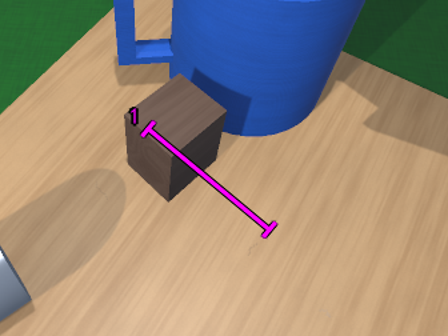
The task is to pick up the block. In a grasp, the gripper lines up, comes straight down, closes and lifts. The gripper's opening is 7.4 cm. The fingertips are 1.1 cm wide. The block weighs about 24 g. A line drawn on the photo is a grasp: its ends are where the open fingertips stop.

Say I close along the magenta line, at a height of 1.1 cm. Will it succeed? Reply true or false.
true
